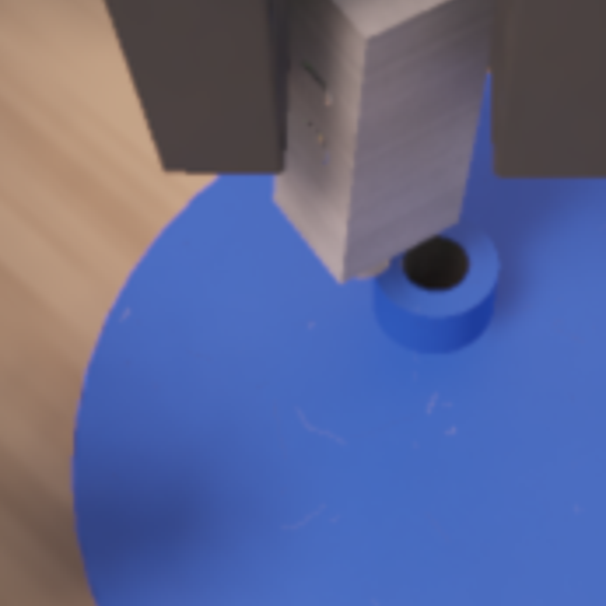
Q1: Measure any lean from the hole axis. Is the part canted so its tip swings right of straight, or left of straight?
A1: Left
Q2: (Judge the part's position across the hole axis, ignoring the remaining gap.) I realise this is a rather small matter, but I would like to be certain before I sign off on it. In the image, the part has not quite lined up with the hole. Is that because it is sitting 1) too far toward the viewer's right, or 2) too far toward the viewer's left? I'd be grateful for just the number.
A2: 2
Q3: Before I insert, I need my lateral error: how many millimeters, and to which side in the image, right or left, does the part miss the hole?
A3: 6.9 mm, left
